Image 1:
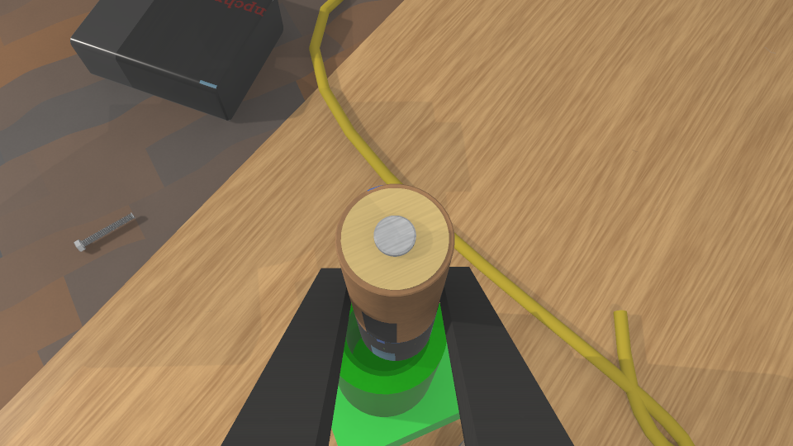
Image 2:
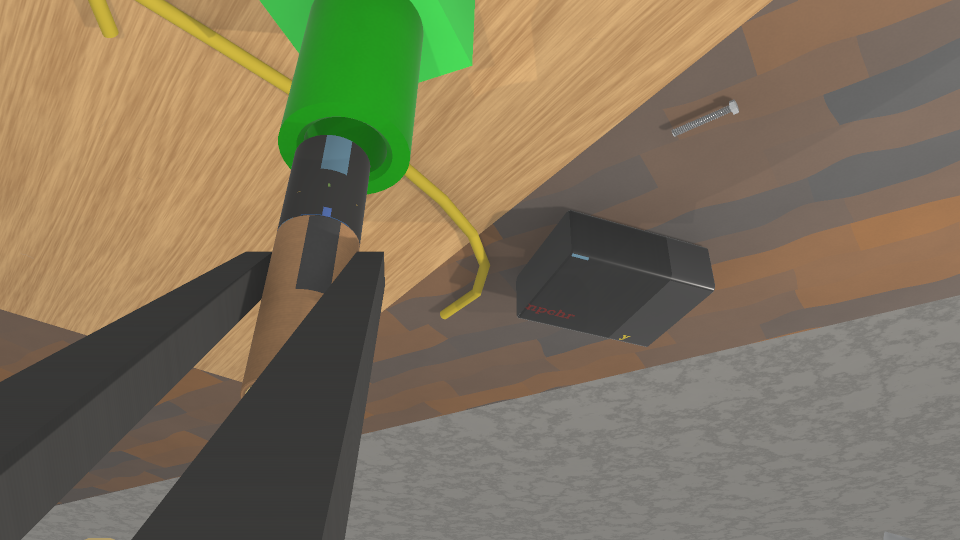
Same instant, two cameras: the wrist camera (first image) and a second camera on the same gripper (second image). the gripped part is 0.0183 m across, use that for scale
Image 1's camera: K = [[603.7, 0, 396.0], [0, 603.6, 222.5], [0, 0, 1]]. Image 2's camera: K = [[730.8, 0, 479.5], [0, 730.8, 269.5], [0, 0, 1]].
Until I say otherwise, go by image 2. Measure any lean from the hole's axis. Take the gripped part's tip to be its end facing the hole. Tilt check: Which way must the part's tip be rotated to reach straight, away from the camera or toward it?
The tip must be rotated 3° toward the camera.

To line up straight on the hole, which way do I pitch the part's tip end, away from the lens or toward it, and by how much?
Toward the lens, 3°

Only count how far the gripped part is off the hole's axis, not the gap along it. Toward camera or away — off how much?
1 mm away from the camera.

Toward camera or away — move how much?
1 mm toward the camera.

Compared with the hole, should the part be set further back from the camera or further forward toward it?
Further forward

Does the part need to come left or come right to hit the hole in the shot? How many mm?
Right, 2 mm
